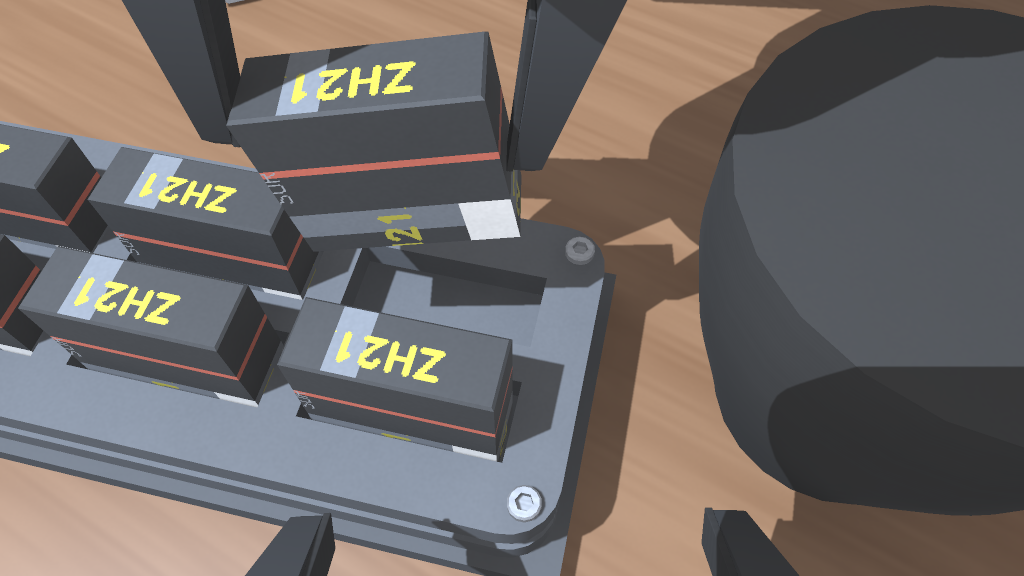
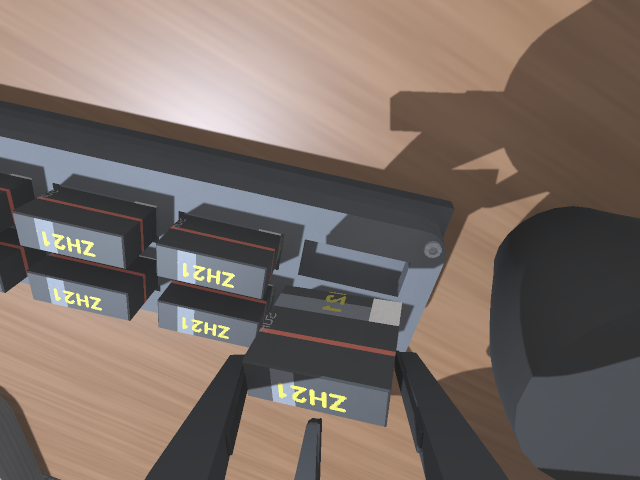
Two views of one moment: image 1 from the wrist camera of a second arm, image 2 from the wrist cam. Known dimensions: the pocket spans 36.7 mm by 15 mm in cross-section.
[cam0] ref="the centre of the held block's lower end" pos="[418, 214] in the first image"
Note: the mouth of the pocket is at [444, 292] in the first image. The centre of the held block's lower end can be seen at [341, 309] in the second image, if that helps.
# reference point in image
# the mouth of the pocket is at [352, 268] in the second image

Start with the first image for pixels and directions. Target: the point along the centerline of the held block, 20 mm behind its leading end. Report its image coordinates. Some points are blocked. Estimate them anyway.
[381, 131]
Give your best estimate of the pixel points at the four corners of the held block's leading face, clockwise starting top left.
[327, 195], [519, 179], [517, 236], [317, 250]
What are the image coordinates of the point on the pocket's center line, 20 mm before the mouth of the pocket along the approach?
[434, 232]
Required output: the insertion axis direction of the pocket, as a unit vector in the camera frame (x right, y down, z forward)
[0.00, 0.51, 0.86]
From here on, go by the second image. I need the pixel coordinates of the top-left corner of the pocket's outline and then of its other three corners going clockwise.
[304, 239], [410, 262], [397, 297], [297, 274]
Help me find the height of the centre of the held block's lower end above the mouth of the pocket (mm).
23
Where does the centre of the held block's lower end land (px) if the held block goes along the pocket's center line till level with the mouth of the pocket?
[345, 265]
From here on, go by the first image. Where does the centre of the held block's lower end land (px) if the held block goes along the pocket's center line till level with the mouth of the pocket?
[431, 287]
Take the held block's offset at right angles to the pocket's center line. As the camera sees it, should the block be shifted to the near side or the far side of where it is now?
the near side
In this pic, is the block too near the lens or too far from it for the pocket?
Too far
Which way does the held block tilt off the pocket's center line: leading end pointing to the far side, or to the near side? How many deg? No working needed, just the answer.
2 degrees to the near side
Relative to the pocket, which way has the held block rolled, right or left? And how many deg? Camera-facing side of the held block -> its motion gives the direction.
12 degrees right
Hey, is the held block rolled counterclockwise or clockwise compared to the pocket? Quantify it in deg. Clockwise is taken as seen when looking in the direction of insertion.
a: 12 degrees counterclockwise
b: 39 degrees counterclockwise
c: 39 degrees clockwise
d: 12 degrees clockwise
a
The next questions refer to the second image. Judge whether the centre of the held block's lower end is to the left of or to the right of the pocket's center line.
left
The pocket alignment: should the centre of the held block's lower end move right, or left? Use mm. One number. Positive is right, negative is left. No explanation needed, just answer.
2
